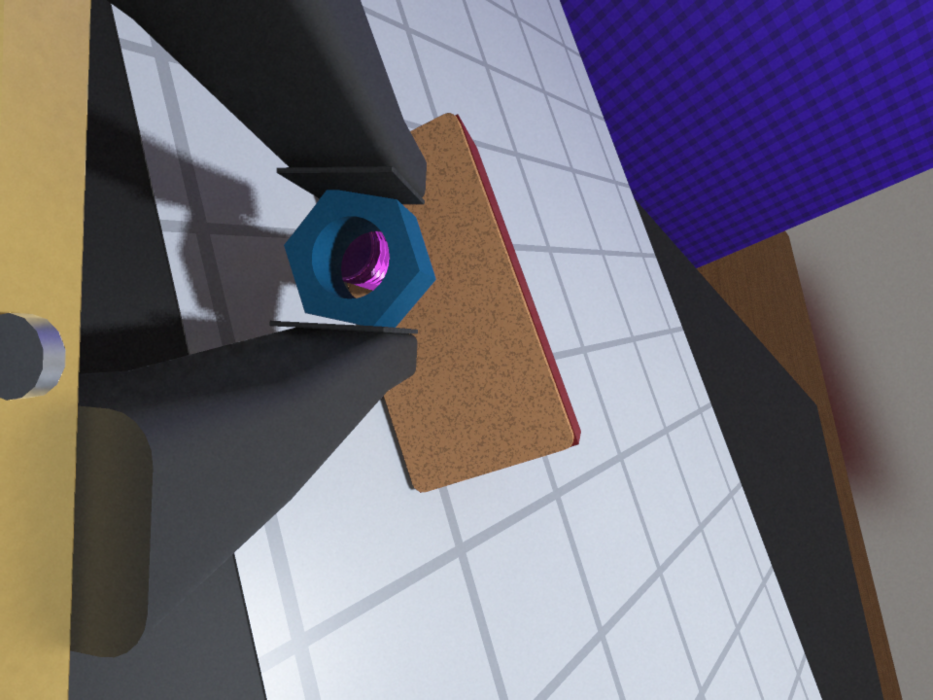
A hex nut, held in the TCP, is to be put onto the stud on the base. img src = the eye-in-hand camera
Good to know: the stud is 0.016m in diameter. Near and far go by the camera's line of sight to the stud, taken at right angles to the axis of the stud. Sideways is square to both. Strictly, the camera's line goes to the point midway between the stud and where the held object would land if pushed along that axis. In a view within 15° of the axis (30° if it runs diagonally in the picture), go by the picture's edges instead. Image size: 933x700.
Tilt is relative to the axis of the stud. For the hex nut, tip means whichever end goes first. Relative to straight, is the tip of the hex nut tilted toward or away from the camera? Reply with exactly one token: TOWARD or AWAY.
AWAY
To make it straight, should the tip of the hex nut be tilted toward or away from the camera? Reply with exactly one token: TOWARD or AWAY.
TOWARD
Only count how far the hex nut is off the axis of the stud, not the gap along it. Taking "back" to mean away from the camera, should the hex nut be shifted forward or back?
back
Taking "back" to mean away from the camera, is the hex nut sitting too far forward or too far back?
too far forward
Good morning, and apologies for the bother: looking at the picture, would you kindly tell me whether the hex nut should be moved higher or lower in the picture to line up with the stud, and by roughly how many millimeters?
Higher, by 1.7 mm
